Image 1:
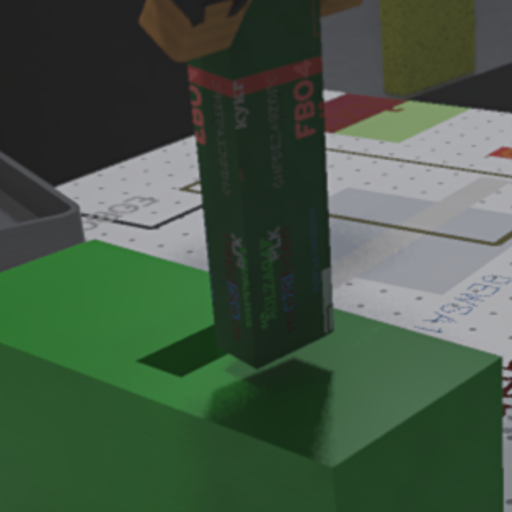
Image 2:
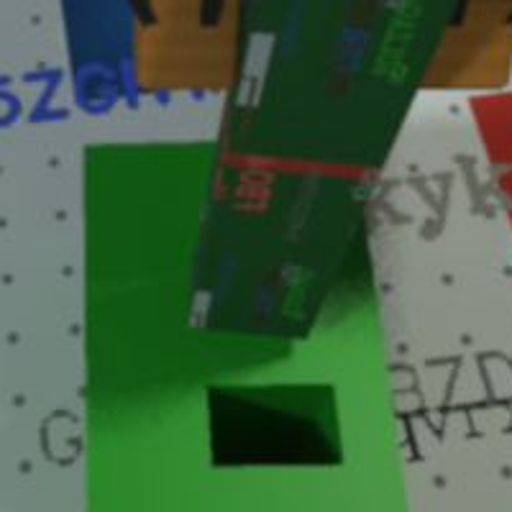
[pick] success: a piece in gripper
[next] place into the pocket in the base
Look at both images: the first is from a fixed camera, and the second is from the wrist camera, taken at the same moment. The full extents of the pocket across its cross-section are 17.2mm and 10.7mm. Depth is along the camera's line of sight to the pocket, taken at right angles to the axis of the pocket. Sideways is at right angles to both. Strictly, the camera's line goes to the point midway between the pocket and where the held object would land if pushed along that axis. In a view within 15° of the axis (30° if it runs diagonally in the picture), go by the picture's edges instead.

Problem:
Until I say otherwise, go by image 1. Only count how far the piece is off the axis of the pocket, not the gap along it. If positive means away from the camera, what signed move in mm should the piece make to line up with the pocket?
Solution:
+10 mm
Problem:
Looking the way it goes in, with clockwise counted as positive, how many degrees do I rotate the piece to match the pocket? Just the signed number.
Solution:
-7
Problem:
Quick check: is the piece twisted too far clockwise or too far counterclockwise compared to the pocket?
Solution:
clockwise
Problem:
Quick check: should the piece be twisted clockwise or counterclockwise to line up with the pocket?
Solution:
counterclockwise
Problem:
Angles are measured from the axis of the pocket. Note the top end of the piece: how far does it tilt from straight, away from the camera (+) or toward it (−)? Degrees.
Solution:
-6°
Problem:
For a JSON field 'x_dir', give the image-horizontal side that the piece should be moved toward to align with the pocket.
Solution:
left
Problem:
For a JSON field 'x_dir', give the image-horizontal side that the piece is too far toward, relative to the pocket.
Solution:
right
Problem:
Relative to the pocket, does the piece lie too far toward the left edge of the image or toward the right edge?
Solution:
It lies too far toward the right edge.
